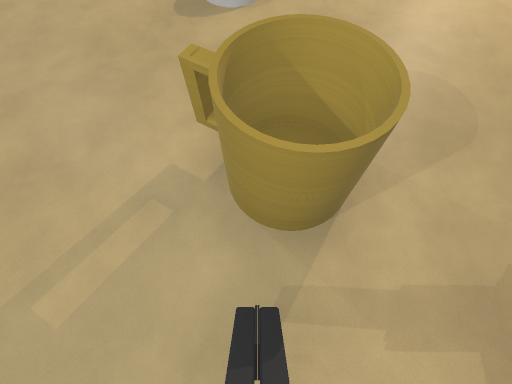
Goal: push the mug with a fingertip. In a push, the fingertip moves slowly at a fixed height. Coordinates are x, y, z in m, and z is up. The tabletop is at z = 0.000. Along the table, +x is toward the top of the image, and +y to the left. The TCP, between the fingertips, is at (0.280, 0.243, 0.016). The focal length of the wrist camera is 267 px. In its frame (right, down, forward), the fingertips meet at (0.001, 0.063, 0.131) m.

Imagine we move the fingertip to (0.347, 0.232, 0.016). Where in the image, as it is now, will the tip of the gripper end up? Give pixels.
(275, 197)

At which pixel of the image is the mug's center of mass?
(285, 138)

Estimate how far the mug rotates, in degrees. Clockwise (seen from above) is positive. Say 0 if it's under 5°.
0

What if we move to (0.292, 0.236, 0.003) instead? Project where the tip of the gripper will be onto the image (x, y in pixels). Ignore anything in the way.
(270, 296)
